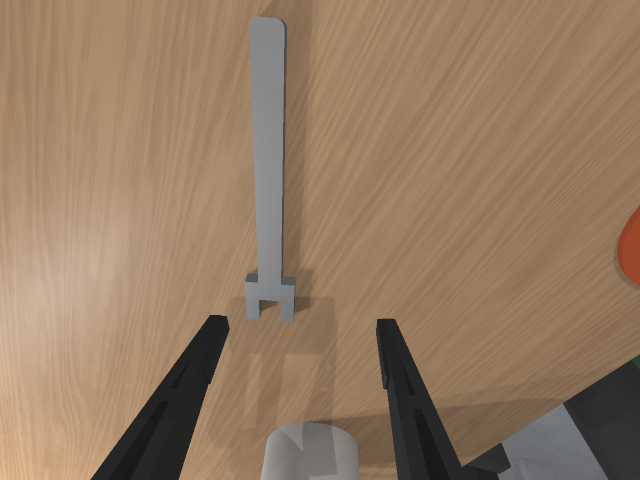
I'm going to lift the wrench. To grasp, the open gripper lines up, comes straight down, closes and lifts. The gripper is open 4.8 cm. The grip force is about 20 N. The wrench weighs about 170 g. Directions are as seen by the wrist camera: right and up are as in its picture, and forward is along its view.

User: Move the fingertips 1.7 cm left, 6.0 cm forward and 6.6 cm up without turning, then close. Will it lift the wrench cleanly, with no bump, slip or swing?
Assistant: Yes
